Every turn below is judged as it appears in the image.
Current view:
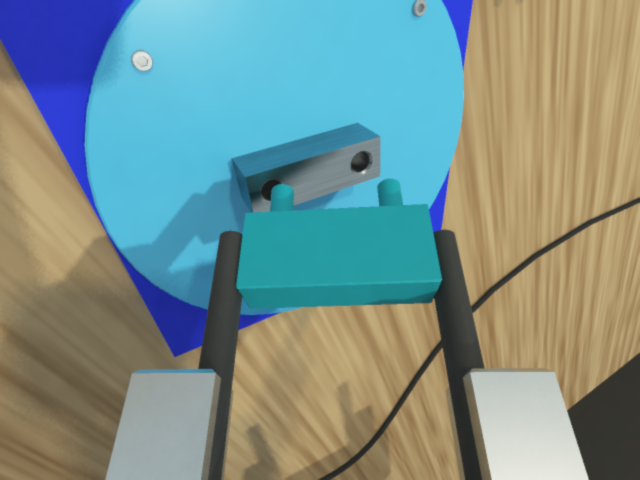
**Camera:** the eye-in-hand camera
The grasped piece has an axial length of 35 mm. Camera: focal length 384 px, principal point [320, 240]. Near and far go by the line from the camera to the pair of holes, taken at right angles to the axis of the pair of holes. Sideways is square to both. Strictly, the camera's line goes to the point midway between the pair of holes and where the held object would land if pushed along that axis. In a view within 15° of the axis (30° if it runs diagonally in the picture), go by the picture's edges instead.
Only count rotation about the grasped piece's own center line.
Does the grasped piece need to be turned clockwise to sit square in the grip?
Yes
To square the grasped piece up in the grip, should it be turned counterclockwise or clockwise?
Clockwise
